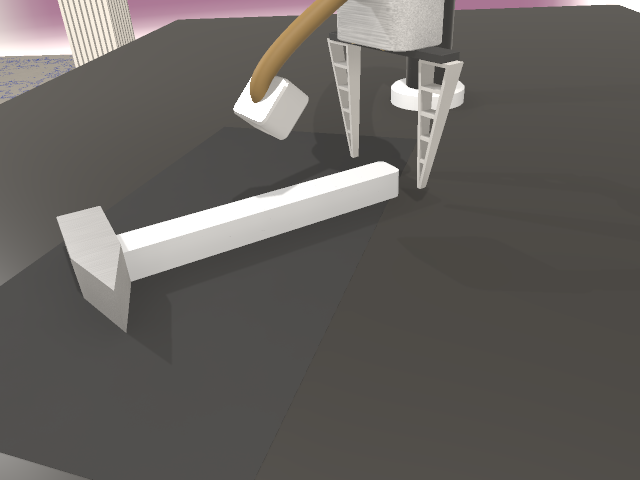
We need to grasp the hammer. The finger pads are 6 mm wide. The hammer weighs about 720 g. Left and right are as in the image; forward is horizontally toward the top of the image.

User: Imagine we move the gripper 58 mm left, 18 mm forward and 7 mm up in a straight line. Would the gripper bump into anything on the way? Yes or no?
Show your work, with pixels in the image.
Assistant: Path of the gripper's tip: (385, 170) to (318, 158)
Height above the table: 13 mm to 20 mm
After 24 mm, a finger hits the hammer at (393, 172).
Answer: Yes
